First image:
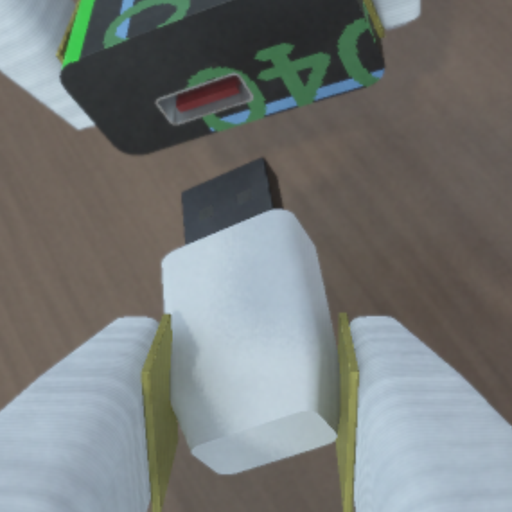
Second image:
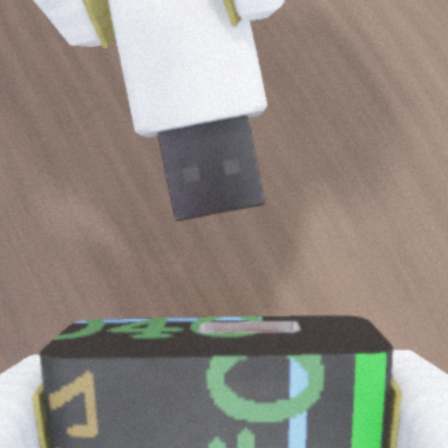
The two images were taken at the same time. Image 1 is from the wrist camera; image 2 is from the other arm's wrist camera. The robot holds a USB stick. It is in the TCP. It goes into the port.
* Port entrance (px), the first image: [204, 99]
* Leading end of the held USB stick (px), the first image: [228, 184]
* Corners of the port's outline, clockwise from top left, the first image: [156, 101], [236, 73], [252, 98], [173, 123]
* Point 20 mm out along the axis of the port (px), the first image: [194, 209]
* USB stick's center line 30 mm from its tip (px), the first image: [256, 381]
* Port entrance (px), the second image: [249, 327]
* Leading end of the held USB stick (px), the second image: [220, 212]
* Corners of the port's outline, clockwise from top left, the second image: [203, 323], [294, 322], [297, 330], [200, 332]
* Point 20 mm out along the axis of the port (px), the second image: [246, 176]
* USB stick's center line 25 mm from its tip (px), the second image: [183, 31]
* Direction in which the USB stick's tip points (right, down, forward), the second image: [0.19, 0.95, 0.26]
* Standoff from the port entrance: 1.53 cm
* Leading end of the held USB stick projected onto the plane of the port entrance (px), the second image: [222, 323]
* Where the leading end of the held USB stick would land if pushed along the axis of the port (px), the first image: [233, 102]

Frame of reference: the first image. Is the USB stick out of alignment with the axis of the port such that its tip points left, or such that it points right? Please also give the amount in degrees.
Left, 7°

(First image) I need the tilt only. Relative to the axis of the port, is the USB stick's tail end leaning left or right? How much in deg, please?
Right, 7°

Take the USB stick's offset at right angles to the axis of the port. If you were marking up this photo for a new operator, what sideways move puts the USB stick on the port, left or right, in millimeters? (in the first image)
Left, 4.1 mm

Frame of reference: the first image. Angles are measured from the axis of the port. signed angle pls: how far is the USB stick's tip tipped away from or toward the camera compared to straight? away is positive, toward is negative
+6°

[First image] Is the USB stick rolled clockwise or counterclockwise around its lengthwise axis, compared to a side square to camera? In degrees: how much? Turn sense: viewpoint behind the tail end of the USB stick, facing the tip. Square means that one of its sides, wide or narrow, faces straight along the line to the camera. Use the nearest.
Counterclockwise, 21°

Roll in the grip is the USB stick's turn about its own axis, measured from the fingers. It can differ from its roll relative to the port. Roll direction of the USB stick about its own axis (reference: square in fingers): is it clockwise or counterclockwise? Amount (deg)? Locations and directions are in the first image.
Counterclockwise, 24°

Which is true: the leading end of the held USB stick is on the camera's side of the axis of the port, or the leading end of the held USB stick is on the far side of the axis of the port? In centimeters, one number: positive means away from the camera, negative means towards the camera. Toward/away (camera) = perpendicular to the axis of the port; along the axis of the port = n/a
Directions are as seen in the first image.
0.01

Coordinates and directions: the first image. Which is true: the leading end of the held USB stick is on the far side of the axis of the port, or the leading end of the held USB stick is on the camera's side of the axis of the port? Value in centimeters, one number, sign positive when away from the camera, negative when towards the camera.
0.01

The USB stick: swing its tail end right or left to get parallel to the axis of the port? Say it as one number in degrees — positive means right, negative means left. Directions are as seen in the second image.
10
